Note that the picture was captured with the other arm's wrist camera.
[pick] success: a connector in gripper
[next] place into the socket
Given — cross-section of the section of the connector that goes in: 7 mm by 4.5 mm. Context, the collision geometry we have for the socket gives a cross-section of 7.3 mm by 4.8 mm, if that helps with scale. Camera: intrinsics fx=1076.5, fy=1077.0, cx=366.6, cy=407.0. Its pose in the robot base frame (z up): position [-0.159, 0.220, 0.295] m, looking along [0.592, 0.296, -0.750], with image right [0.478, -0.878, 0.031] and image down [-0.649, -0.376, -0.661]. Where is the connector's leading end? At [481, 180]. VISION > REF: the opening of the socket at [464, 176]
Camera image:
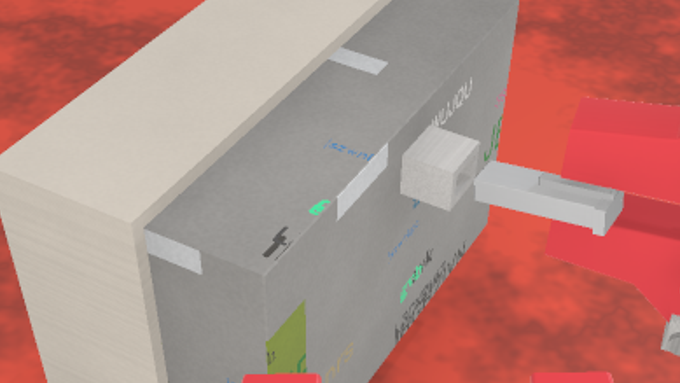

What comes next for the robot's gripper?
Swing the connector's tail end 6 deg down in the image and 7 deg farther from the camera, pivoting on its leading end. Move the connector 1.7 mm closer to the camera. Then push it straight in.
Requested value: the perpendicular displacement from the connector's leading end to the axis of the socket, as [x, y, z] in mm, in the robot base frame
[-1.5, 0.0, 0.7]
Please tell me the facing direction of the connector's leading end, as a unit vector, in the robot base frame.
[0.03, 0.99, -0.15]
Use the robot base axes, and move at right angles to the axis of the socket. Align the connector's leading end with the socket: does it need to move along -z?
No
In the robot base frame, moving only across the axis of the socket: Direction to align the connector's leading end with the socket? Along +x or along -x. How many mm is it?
-x, 1.5 mm
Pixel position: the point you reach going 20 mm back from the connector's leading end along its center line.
[588, 204]
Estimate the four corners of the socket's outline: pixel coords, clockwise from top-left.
[474, 154], [472, 176], [454, 198], [457, 175]
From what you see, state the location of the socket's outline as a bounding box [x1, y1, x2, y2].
[454, 154, 474, 198]
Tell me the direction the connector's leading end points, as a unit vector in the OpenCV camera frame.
[-0.86, -0.30, 0.42]
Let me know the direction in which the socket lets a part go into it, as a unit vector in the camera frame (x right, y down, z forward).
[-0.88, -0.38, 0.30]
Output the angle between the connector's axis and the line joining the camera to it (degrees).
67 deg
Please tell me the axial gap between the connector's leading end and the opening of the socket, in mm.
2.7 mm
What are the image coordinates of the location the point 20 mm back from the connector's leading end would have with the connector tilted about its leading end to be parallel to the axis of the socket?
[587, 216]
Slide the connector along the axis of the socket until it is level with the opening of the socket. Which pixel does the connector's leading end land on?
[467, 175]
